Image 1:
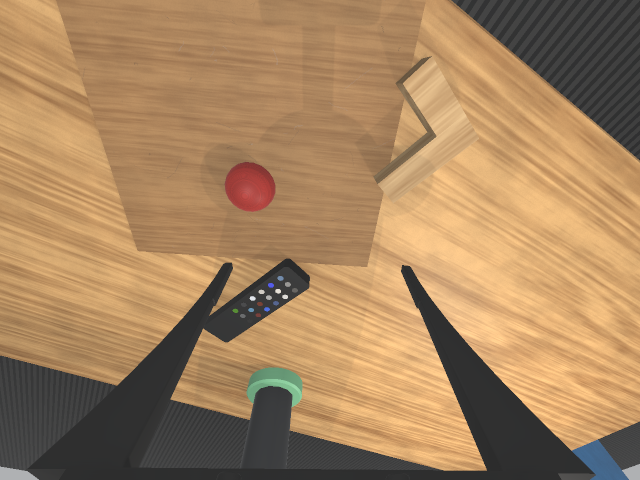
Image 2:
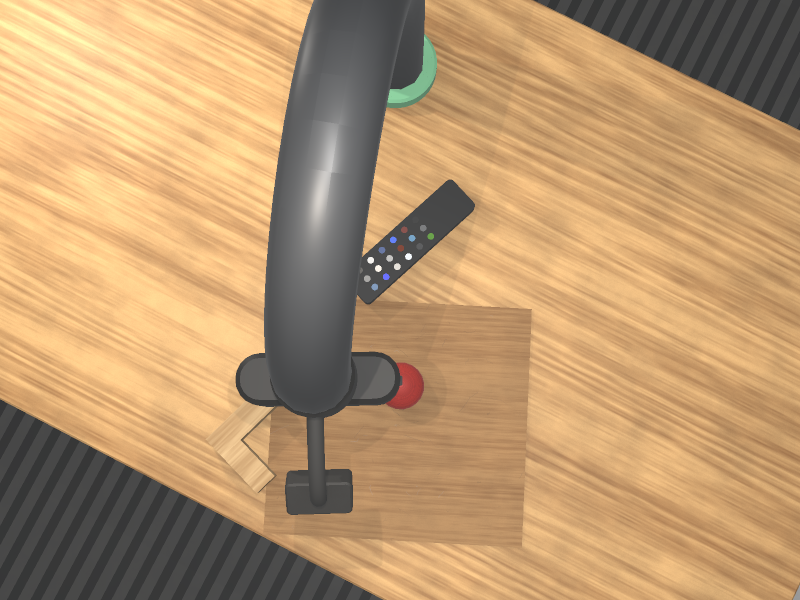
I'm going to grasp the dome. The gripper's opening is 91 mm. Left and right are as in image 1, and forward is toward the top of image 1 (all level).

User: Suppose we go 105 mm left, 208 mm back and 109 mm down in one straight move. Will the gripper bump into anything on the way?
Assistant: No
